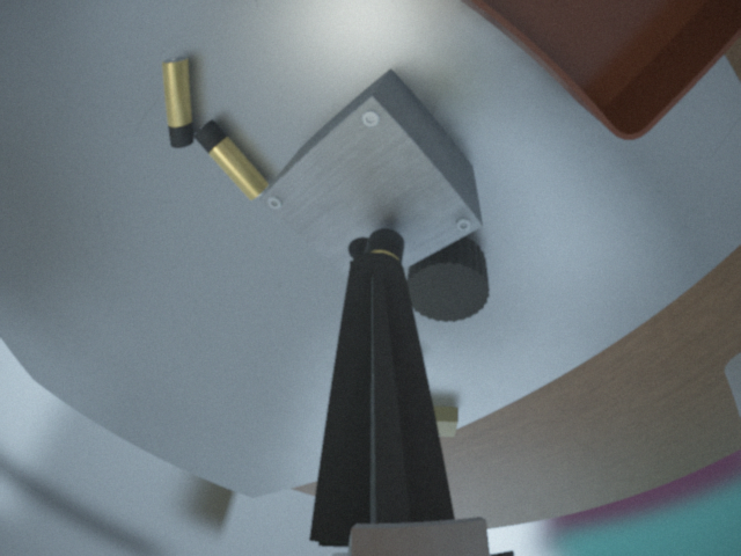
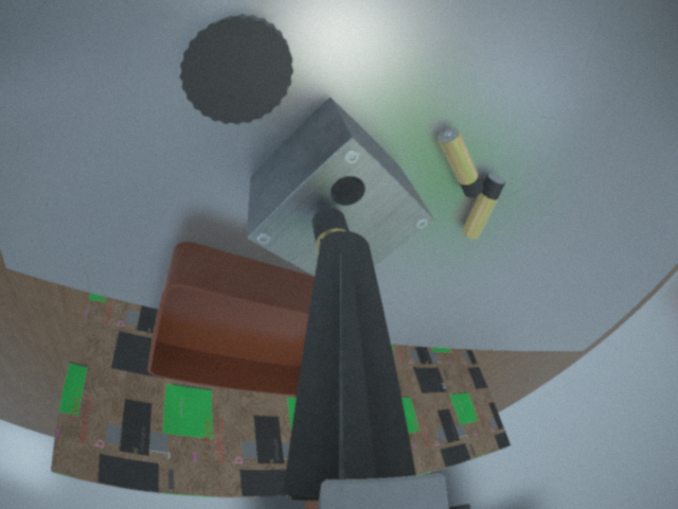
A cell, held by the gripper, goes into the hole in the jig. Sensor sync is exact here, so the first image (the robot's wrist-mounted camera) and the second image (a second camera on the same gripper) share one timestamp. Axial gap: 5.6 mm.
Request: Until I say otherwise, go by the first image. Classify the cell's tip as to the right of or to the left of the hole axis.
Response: right
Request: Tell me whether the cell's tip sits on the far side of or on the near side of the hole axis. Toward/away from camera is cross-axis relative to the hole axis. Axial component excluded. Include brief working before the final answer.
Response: The first image: tip at (386, 242), hole at (365, 251)
The second image: tip at (328, 221), hole at (348, 191)
Let g be the gap along the axis, d the offset away from the first image's camera, and s the offset to the right in the first image
s ≈ 7.3 mm
In the first image it looks -5.4 mm out along the axis: 0.65 g + 0.76 d - 0.03 s = -5.4
In the second image it looks 8.9 mm out along the axis: 0.59 g - 0.72 d - 0.38 s = 8.9
Solving: g = 5.6 mm, d = -11.6 mm
=> near side
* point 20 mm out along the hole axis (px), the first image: (356, 284)
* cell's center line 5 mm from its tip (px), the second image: (330, 228)
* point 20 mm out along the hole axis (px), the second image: (358, 220)
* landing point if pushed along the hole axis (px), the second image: (326, 213)
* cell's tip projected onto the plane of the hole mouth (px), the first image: (388, 234)
